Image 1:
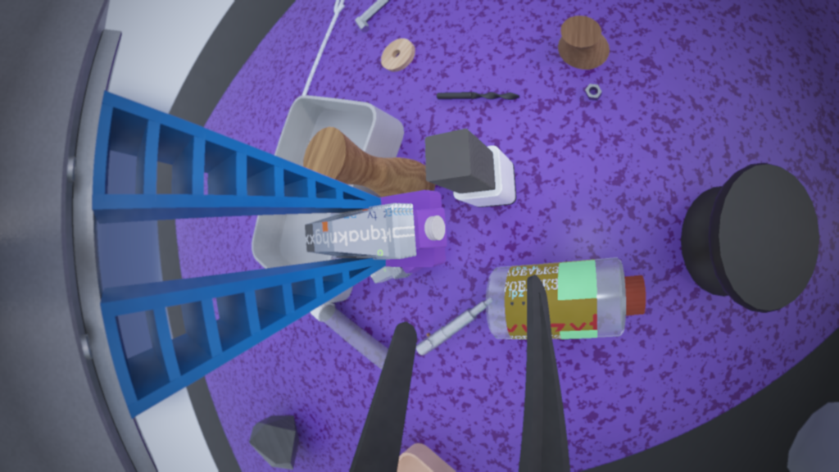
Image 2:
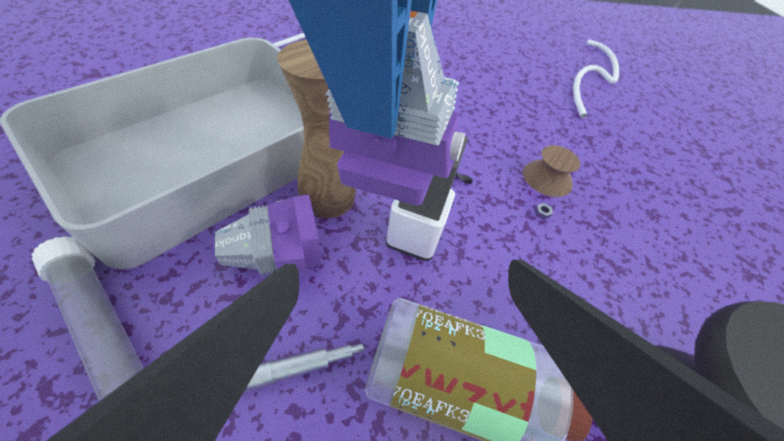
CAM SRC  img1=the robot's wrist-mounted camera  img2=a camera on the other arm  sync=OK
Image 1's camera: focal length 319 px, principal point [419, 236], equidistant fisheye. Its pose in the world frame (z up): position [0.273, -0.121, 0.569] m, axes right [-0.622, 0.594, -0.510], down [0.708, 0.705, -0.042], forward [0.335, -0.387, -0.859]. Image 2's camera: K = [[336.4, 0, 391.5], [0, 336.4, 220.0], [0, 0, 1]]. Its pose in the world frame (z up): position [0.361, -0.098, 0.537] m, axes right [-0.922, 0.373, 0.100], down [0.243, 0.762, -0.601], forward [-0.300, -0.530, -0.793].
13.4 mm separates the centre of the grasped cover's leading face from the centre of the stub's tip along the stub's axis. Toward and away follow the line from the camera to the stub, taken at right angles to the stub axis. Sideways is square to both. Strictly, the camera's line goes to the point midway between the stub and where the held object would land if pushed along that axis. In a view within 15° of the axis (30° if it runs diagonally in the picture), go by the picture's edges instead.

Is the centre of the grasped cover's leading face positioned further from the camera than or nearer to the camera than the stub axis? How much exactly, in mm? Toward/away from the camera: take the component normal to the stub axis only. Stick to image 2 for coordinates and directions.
nearer, 33.1 mm

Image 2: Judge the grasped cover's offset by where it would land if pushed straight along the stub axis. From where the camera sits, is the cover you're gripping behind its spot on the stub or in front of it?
In front

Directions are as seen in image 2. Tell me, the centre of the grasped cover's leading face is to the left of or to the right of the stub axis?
left

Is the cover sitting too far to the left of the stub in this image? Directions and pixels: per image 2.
Yes

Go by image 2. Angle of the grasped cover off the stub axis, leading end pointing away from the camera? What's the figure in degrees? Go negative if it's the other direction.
5
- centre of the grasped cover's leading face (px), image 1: [414, 229]
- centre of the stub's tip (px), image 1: [446, 154]
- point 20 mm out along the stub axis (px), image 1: [425, 142]
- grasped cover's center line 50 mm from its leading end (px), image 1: [319, 237]
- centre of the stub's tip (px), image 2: [439, 144]
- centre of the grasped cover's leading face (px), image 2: [393, 164]
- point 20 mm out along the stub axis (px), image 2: [449, 105]
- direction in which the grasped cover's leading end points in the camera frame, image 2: [0.01, 0.55, 0.83]
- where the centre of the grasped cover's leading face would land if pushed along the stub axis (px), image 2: [390, 189]
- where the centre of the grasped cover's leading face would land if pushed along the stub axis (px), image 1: [429, 231]
